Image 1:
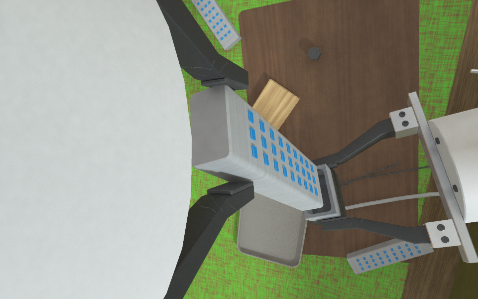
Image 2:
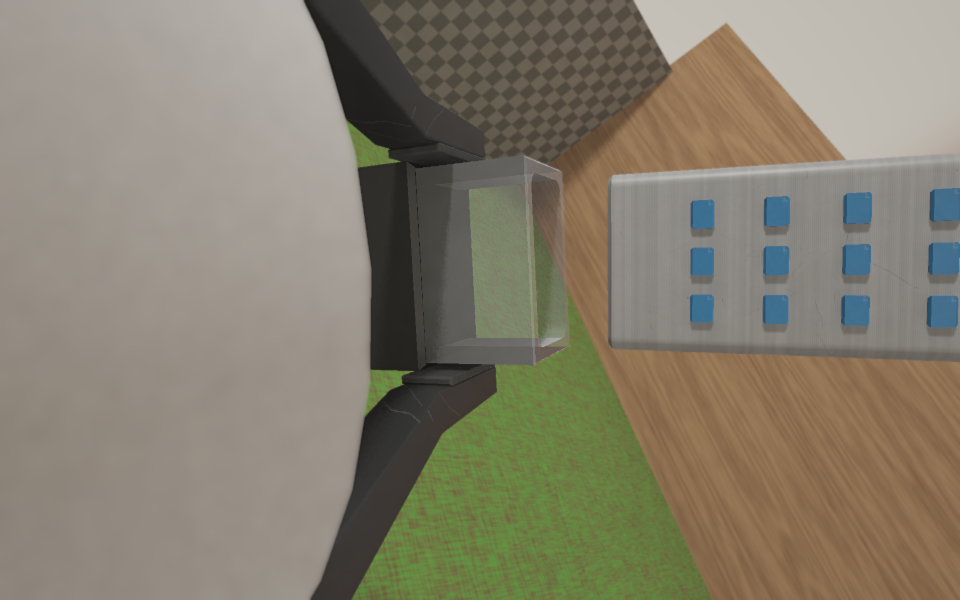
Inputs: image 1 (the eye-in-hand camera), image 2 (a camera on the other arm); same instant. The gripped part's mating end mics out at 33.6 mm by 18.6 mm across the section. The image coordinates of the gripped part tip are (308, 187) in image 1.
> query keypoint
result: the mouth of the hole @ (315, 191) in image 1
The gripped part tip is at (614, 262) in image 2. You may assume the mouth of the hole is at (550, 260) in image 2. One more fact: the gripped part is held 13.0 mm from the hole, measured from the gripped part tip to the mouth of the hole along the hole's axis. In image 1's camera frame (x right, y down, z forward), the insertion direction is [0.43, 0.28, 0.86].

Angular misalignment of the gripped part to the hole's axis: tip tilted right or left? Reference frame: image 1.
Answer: right

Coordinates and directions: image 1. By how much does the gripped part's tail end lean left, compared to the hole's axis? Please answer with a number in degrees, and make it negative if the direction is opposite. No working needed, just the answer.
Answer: 3

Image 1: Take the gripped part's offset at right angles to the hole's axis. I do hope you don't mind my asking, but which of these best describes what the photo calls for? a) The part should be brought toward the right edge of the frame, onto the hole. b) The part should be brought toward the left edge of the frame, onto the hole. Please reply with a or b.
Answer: a

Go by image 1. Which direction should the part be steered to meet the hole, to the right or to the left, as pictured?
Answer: It should be steered to the right.

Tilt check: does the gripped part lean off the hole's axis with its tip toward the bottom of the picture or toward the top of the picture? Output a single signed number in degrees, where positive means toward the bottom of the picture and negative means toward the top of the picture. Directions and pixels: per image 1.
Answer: 2

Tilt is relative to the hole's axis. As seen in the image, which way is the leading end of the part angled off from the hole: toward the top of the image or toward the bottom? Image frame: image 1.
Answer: bottom

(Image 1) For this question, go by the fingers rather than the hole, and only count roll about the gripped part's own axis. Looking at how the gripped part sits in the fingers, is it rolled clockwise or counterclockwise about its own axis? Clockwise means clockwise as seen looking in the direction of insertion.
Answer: counterclockwise

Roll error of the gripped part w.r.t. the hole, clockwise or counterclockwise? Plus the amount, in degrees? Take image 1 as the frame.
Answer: clockwise, 1 degree

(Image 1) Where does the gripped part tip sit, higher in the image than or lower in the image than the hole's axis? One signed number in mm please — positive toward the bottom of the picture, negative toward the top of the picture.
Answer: -0.9

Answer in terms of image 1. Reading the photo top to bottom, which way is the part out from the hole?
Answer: Toward the top

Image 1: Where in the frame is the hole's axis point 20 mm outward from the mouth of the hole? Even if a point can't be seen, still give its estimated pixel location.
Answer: (309, 186)

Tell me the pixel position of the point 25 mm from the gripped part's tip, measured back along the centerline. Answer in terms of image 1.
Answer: (297, 180)

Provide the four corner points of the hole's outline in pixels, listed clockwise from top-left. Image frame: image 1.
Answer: (299, 172), (322, 167), (332, 210), (307, 215)

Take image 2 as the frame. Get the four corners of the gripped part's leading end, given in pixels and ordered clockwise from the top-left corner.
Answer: (607, 178), (620, 188), (620, 336), (607, 346)

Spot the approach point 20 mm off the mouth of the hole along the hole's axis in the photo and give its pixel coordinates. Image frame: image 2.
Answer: (647, 255)

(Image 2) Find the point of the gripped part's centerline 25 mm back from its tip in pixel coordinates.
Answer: (748, 261)

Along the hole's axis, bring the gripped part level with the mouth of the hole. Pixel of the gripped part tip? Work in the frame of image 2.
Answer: (553, 265)

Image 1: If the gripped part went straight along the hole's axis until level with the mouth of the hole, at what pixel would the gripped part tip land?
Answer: (312, 190)

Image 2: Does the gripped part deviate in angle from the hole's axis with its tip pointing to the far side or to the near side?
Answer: near side

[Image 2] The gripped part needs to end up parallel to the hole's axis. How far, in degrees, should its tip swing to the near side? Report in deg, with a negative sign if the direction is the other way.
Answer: -3
